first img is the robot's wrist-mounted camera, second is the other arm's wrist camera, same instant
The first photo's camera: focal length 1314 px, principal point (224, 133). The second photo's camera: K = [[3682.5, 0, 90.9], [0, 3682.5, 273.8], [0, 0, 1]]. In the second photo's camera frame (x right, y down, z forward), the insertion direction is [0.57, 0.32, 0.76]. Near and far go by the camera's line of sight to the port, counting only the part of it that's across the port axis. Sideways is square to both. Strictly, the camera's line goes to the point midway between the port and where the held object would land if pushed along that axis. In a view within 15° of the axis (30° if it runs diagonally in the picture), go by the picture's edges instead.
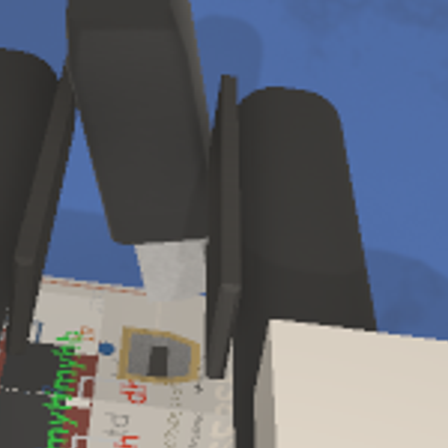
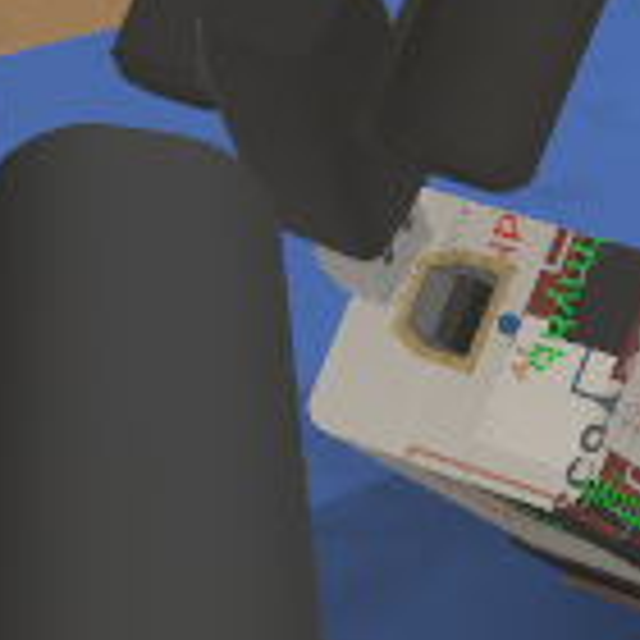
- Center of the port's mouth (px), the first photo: (159, 356)
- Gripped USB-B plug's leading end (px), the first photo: (180, 276)
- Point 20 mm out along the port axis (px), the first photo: (181, 220)
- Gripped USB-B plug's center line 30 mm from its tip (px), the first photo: (141, 87)
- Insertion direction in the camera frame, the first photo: [-0.15, 0.88, 0.45]
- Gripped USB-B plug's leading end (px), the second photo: (373, 257)
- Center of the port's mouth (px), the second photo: (450, 306)
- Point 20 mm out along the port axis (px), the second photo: (334, 233)
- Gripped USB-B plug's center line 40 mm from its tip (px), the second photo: (284, 12)
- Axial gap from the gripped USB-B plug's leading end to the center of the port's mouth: 12.4 mm
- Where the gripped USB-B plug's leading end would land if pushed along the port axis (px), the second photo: (443, 301)
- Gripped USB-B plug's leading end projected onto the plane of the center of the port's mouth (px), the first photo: (166, 358)
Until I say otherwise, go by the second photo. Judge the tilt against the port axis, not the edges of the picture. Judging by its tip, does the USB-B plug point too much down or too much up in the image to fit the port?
down
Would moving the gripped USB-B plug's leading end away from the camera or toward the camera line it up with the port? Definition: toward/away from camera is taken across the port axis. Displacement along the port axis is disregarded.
Toward
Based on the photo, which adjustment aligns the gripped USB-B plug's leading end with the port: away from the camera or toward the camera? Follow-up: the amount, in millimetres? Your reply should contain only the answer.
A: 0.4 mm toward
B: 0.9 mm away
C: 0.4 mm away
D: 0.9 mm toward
D
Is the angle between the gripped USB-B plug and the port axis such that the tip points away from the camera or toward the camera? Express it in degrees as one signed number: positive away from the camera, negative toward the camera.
12
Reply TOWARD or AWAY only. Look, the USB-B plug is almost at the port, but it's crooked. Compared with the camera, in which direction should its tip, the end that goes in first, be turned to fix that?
TOWARD
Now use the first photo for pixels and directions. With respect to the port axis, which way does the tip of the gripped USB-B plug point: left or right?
Right
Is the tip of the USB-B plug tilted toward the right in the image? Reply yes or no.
yes
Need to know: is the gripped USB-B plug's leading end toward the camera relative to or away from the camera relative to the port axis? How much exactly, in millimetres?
Toward, 0.2 mm
